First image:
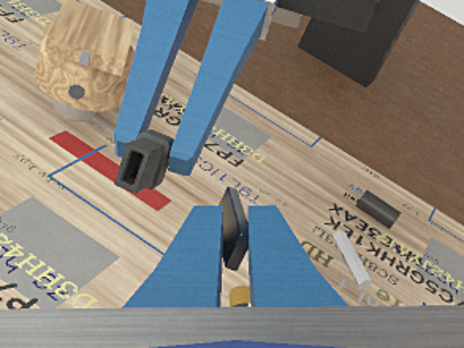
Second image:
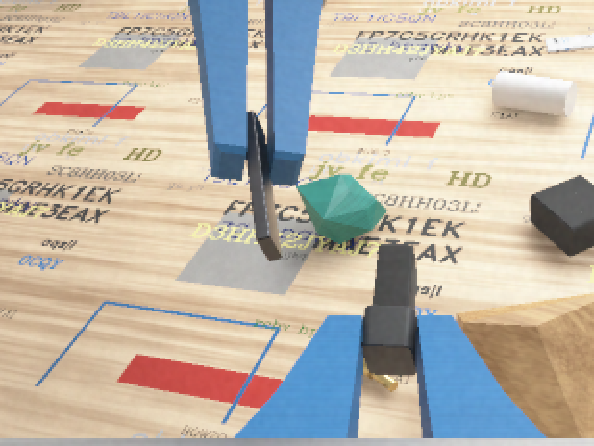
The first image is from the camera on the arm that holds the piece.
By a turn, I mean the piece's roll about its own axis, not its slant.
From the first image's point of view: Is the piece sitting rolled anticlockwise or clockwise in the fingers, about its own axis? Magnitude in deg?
Clockwise, 26 deg
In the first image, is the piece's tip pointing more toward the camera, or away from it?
Away
